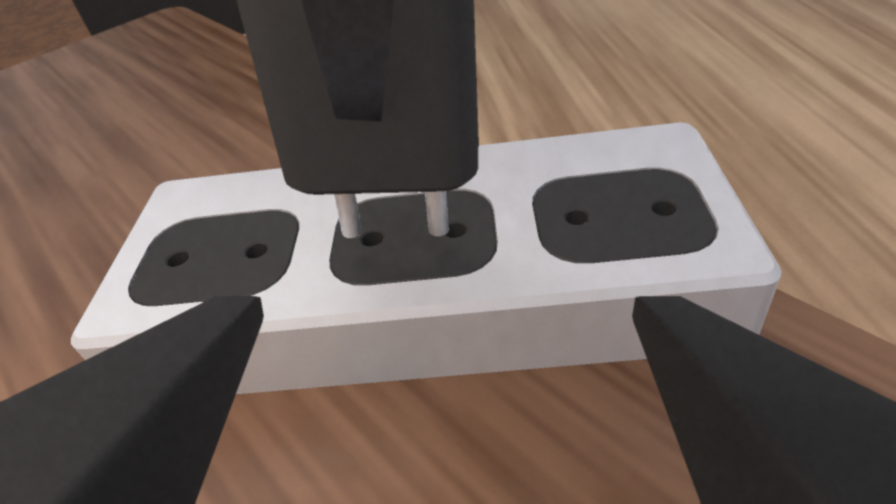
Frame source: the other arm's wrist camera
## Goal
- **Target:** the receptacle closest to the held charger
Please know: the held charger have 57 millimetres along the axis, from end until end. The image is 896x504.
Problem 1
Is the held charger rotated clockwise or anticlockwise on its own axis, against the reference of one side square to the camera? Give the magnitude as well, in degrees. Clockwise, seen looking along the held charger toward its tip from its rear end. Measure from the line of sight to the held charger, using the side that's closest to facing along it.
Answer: Clockwise, 12 degrees
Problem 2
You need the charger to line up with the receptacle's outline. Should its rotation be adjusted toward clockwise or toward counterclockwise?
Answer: It should be adjusted toward counterclockwise.
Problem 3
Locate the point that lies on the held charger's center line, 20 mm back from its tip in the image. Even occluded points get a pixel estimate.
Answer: (383, 150)
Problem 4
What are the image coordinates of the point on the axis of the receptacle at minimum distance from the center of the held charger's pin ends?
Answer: (410, 220)
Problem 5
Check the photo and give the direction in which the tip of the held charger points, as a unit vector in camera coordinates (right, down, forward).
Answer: [0.06, 0.79, 0.61]
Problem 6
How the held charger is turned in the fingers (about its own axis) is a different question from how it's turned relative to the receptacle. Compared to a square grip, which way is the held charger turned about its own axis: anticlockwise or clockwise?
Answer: Clockwise
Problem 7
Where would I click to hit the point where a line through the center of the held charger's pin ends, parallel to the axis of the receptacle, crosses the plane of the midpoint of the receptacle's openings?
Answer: (398, 246)
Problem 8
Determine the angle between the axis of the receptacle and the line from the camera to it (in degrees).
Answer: 50 degrees
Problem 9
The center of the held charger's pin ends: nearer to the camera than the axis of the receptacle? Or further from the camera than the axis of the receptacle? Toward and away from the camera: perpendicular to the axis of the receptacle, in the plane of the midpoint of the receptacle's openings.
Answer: Nearer
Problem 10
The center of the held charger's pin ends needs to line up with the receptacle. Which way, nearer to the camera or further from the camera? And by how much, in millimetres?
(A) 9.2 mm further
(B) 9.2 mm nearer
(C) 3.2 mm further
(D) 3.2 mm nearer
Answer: C
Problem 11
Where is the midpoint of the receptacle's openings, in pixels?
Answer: (413, 233)
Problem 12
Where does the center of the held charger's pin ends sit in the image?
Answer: (395, 233)
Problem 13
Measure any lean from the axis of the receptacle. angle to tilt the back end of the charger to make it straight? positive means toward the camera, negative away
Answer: +5°
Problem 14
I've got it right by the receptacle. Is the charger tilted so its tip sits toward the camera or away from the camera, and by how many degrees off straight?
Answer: Tip toward the camera, 5°
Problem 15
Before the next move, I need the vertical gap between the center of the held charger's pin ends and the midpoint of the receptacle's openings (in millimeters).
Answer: 4.0 mm
